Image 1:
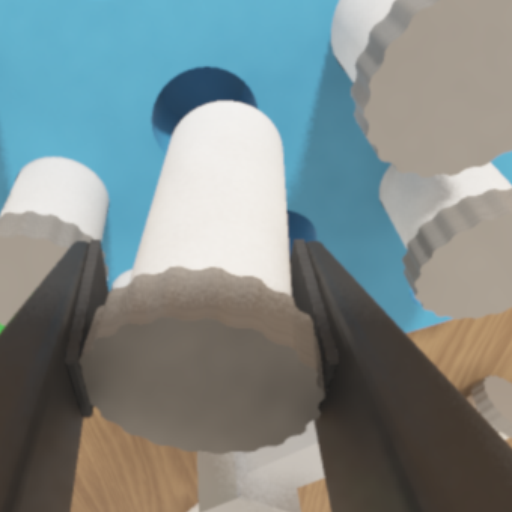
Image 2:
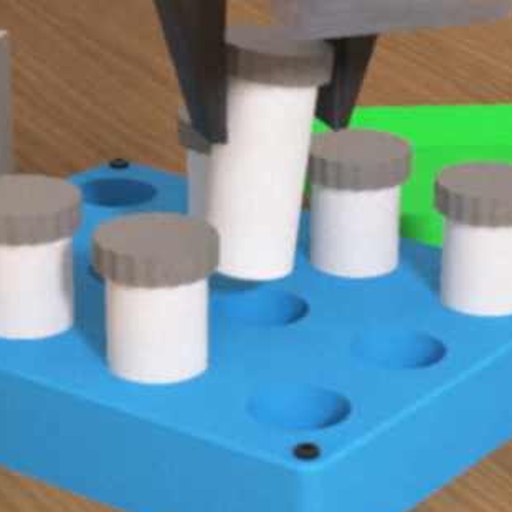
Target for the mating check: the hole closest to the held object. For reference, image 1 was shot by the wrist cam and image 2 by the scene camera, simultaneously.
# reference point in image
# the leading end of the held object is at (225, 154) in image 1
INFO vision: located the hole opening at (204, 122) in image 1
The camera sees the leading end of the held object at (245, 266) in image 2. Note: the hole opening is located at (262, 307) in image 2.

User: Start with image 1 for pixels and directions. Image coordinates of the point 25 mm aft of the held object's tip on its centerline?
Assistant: (216, 232)

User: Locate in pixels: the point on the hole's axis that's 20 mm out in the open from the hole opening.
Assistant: (208, 172)

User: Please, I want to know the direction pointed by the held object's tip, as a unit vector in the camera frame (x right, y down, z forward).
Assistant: [0.13, -0.70, 0.70]

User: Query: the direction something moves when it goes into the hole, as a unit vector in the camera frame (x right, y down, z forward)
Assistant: [0.00, -0.71, 0.70]

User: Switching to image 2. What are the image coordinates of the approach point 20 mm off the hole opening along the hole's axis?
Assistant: (262, 231)

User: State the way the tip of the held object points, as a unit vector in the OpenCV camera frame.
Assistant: [-0.17, 0.91, 0.37]

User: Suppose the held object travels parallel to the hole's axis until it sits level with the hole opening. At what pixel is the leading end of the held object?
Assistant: (245, 307)

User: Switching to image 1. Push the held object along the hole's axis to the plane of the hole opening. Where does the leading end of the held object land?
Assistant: (221, 129)

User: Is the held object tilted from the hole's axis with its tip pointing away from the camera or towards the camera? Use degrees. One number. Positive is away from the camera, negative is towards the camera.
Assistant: +1.3

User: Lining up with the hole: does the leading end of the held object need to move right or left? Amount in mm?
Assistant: 3.5 mm left

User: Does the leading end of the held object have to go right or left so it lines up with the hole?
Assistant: Left

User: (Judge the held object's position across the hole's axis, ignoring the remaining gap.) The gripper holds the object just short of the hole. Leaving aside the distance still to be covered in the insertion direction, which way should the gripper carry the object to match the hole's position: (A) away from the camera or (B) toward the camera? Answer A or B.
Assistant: B

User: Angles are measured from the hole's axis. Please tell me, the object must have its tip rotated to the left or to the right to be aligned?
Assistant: To the left.

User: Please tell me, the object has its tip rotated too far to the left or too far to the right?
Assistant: Too far to the right.
